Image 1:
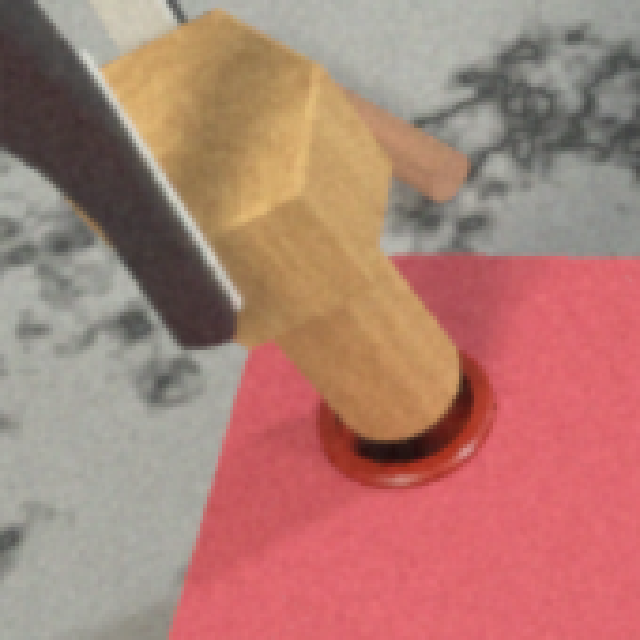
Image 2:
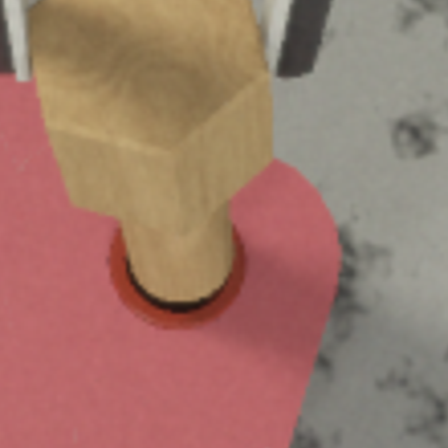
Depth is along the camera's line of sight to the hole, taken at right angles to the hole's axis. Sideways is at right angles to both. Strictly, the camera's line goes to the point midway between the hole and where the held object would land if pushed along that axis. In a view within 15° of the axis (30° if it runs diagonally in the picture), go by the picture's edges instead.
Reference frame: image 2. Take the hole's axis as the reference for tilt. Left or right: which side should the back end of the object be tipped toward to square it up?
Right

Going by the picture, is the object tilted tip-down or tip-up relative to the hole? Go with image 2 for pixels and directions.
tip-down

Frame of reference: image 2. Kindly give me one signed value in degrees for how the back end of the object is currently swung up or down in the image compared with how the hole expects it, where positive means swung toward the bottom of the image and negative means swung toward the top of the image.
-8.9°
